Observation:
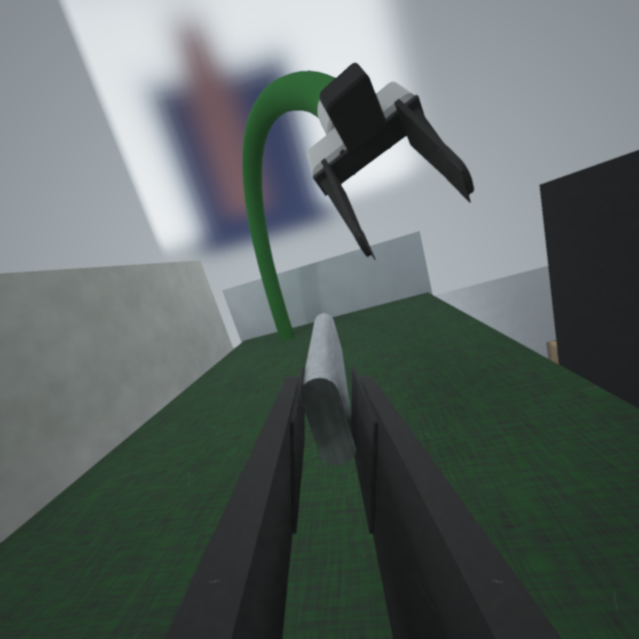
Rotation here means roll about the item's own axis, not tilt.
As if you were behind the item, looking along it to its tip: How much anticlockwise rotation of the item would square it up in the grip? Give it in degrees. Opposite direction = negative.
-16

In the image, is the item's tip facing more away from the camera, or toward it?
away

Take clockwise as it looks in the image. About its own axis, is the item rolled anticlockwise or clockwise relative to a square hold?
anticlockwise

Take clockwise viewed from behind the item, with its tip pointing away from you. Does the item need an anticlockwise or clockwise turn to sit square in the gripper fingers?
clockwise

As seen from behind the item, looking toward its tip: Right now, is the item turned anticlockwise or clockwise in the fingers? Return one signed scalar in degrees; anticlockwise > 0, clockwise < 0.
16
